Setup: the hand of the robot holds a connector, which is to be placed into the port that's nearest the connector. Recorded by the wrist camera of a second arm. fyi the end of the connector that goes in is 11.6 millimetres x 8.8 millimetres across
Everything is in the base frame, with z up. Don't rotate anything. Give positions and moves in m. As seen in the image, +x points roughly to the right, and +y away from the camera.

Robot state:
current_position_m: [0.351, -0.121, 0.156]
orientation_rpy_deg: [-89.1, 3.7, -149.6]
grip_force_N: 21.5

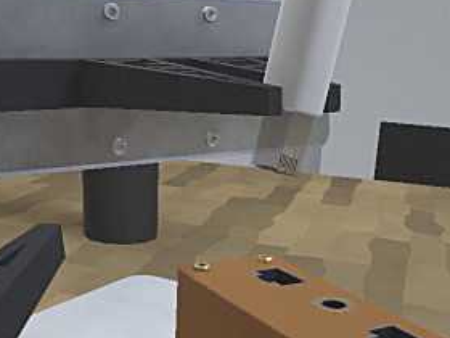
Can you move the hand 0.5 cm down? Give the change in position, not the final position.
[0.000, 0.000, -0.005]

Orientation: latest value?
[-89.1, 3.7, -149.6]
